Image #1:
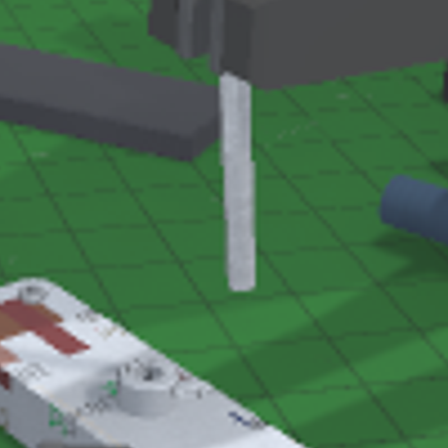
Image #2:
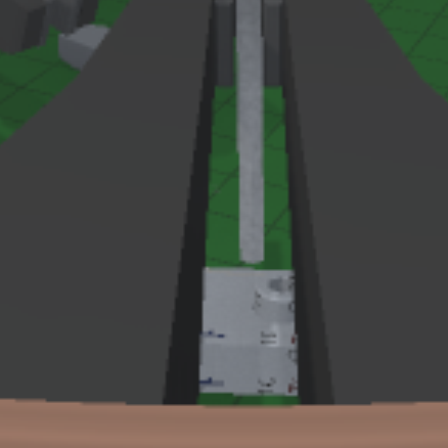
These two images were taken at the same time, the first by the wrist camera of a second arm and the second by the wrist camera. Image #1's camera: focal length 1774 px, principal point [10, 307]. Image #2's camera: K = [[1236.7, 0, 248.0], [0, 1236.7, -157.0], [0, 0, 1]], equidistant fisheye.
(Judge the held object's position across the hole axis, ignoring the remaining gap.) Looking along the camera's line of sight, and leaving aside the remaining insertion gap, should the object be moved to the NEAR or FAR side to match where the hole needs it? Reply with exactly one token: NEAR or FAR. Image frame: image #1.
NEAR
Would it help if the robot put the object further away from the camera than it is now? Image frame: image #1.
No
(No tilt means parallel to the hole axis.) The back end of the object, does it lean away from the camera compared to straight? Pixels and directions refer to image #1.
No
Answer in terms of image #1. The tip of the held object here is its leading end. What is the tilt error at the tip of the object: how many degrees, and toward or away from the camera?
8° away from the camera
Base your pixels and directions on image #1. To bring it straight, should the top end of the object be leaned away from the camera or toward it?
Lean it 8 degrees away from the camera.
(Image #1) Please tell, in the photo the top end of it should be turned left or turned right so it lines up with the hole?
right
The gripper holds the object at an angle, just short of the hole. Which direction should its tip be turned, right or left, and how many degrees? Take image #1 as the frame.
Left, 6 degrees
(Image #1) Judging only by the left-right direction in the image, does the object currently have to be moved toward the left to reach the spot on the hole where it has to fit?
Yes
